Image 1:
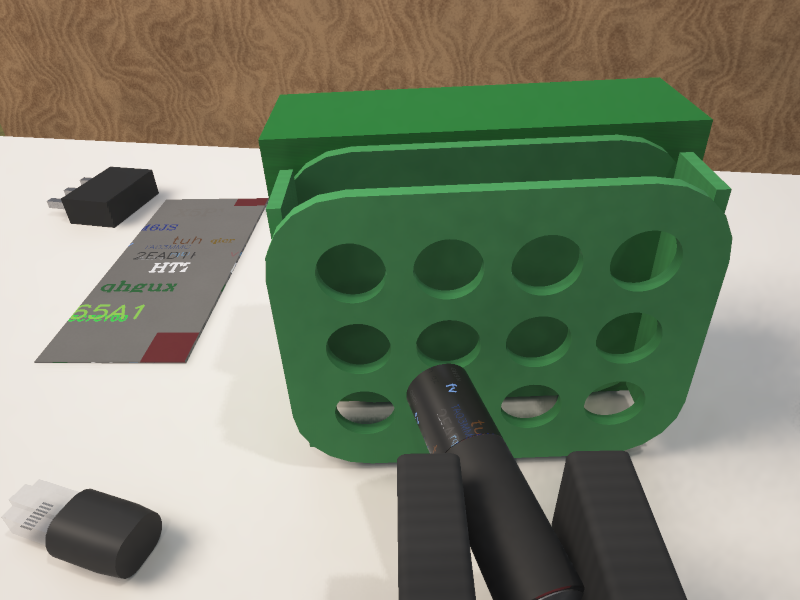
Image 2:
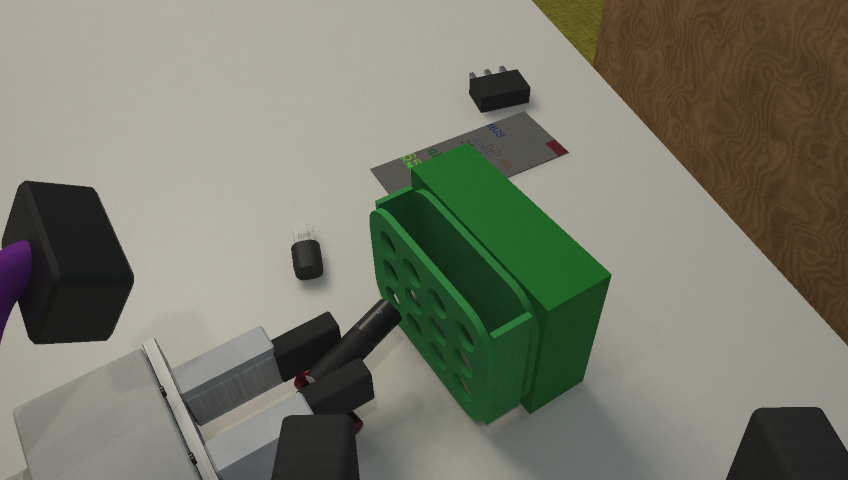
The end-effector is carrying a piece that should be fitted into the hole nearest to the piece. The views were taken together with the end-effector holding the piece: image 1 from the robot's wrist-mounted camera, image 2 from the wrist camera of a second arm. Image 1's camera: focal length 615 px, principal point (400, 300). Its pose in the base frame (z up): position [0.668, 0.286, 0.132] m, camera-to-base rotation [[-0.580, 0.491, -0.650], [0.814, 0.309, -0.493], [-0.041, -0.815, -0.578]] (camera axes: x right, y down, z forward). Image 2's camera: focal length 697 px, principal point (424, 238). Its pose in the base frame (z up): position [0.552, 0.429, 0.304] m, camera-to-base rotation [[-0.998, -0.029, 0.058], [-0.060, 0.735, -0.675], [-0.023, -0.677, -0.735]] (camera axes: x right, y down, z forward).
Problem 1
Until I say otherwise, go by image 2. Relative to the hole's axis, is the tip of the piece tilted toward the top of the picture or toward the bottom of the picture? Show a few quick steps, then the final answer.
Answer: Tip at (390, 309)
30 mm back along its center line: (347, 354)
If it were straight, that would be at (334, 338)
The difference has a component of 19.2 px toward the bottom of the picture
At about 2.2 px/mm, that's 19.2 / 2.2 = 8.7 mm
Its rear end leans asin(8.7 / 30) = 17° that way, so its tip points toward the top of the picture
Final answer: up
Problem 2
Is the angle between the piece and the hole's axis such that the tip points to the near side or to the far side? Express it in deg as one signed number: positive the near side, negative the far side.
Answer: -5
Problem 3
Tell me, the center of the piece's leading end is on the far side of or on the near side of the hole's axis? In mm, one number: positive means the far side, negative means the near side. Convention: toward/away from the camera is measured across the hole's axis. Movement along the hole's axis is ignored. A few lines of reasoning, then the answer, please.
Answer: Image 2: tip at (390, 309), hole at (413, 301)
Image 1: tip at (436, 386), hole at (448, 346)
Let g be the gap along the axis, d the offset away from image 2's camera, and s the offset downward in image 2
s ≈ -1.3 mm
In image 2 it looks 11.1 mm out along the axis: 0.95 g + 0.3 d = 11.1
In image 1 it looks -3.5 mm across the axis (right is positive): -0.64 d + 0.77 s = -3.5
Solving: g = 10.5 mm, d = 3.9 mm
Final answer: 3.9
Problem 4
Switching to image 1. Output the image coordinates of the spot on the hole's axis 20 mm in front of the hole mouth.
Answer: (456, 409)
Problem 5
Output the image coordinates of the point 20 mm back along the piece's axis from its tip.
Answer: (473, 460)
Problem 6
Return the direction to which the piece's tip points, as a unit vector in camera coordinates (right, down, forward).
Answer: [-0.31, -0.61, 0.73]
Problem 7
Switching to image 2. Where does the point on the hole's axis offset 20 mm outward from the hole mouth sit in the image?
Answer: (376, 320)
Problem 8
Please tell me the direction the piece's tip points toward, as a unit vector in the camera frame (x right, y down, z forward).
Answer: [0.64, -0.63, 0.44]
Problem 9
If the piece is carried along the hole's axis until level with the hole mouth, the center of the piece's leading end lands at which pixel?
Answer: (409, 299)
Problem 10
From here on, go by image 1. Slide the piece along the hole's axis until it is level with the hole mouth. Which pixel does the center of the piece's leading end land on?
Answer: (434, 355)
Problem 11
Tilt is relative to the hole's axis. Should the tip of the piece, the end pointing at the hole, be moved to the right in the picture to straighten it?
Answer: Yes
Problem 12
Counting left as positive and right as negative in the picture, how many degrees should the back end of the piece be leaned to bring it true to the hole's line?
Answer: 16°
